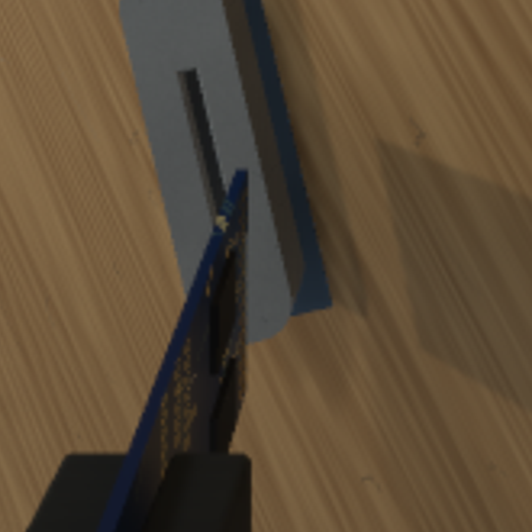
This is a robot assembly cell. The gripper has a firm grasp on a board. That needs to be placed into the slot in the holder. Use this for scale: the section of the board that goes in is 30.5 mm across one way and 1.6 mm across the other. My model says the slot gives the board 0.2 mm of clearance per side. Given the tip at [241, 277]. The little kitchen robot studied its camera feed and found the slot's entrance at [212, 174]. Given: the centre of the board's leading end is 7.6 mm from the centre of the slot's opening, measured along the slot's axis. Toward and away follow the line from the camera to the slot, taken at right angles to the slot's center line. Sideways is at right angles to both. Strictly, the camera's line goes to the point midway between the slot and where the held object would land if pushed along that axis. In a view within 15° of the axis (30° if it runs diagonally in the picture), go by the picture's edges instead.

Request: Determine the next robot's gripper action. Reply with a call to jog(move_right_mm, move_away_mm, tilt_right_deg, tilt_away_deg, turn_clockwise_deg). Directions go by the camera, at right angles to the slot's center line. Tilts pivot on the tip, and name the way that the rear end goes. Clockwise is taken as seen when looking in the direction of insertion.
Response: jog(-10.1, -5.5, -4, 3, -13)
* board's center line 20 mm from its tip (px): [200, 402]
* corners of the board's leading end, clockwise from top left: [236, 168], [248, 167], [247, 386], [235, 387]
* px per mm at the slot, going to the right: 6.8
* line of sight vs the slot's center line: 38°
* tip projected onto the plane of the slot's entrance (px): [258, 237]
